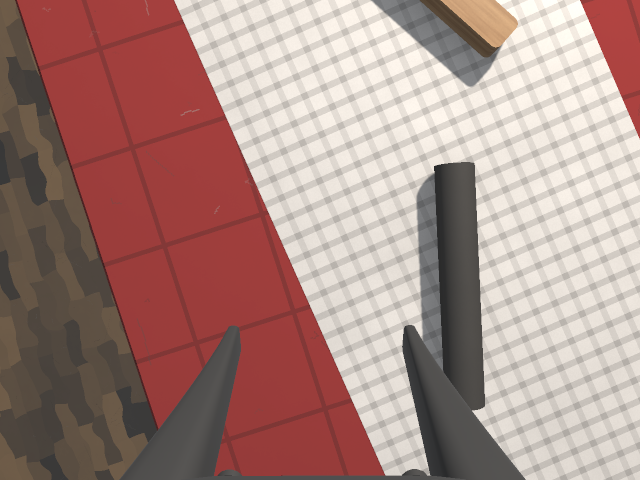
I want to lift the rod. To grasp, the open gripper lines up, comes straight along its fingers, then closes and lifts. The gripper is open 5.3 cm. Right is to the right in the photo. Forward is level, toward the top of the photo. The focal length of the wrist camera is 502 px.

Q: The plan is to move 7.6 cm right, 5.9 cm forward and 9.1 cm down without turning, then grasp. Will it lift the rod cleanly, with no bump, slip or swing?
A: No.

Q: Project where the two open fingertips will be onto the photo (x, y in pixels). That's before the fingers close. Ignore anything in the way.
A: [420, 183] and [525, 182]
